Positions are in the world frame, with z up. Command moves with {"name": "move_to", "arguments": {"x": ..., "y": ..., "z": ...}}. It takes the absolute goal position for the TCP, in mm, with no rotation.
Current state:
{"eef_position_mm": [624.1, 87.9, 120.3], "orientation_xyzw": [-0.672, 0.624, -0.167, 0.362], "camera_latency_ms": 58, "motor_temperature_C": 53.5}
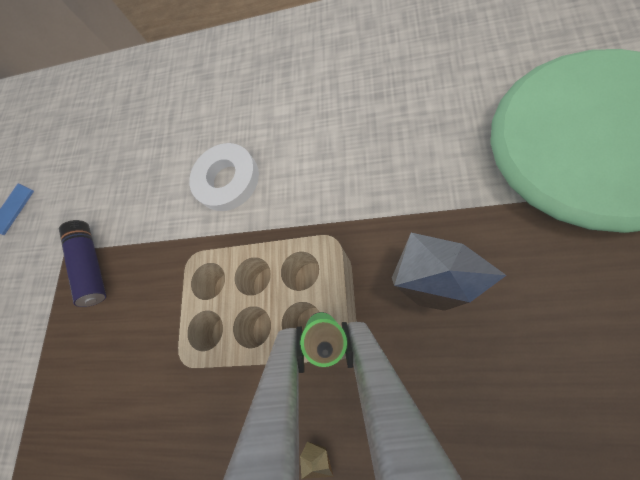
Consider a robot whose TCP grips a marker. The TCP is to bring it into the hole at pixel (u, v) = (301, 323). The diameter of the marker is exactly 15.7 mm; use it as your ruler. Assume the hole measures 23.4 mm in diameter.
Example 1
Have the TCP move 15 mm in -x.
{"name": "move_to", "arguments": {"x": 609.1, "y": 87.9, "z": 120.3}}

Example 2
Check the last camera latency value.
58 ms
